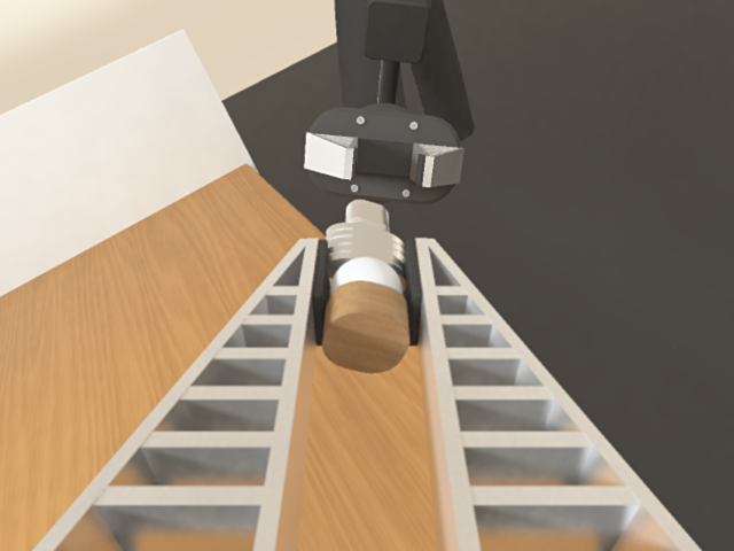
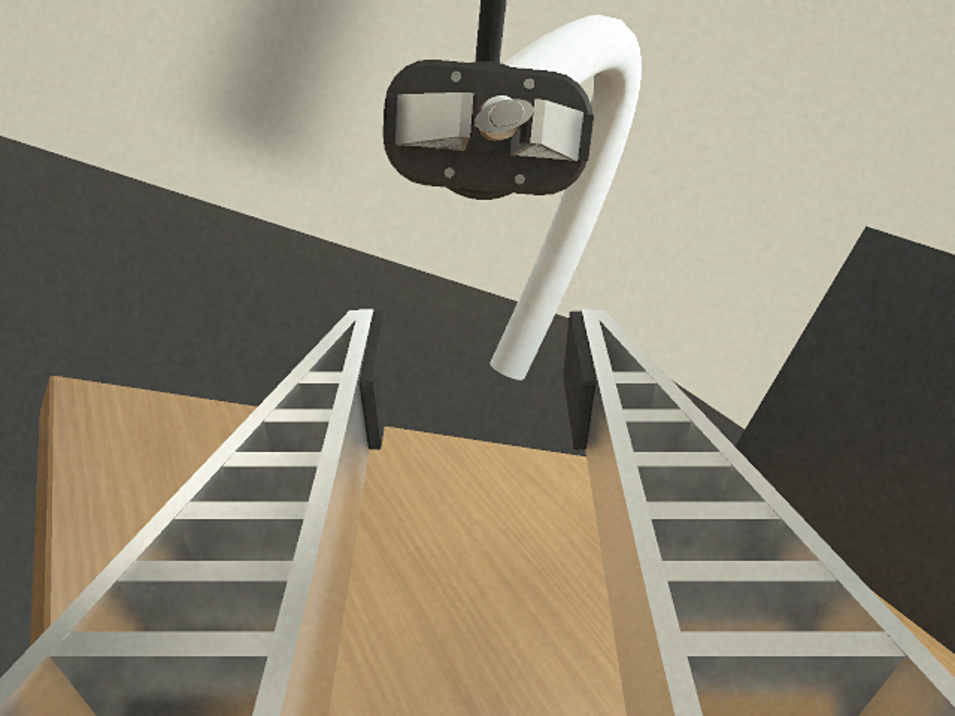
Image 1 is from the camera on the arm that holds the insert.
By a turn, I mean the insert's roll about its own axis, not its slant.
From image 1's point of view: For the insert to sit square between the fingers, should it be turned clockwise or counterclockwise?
Counterclockwise
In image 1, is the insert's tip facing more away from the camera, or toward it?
Away
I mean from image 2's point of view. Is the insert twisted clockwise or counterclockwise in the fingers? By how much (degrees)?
Counterclockwise, 19 deg
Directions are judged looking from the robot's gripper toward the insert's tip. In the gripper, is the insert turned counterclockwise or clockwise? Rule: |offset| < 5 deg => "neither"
Clockwise
